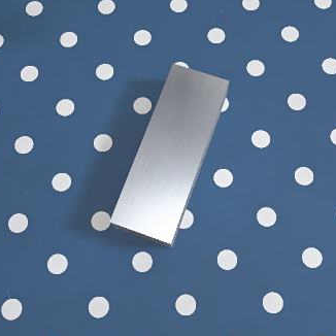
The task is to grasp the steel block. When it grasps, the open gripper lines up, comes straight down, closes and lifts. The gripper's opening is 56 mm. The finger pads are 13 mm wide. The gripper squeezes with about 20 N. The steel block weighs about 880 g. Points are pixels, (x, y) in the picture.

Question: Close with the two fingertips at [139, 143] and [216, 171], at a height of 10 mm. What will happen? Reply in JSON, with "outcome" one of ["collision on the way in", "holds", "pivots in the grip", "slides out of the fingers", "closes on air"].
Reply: {"outcome": "holds"}
